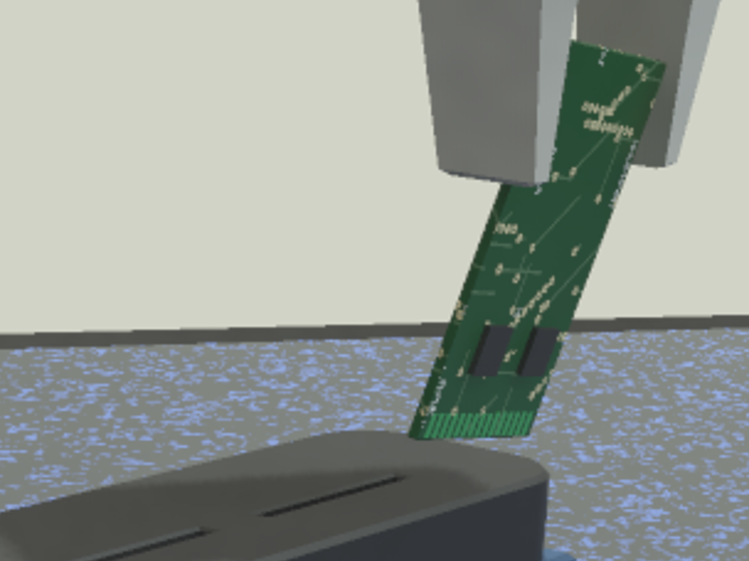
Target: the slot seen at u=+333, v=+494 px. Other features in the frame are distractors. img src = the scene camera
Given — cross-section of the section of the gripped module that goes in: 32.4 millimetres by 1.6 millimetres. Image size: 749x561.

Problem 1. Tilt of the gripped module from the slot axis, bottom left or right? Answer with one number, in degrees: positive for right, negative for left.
-16
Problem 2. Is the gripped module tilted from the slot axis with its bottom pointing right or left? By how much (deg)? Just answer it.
Left, 16°
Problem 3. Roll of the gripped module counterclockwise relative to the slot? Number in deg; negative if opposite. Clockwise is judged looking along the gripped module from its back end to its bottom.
+2
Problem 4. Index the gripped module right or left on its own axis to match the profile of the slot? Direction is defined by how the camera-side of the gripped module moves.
Left
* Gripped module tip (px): (469, 436)
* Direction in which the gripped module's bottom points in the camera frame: [-0.36, 0.93, 0.07]
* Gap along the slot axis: 9.3 mm
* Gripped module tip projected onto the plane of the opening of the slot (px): (464, 501)
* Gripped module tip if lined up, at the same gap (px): (338, 429)
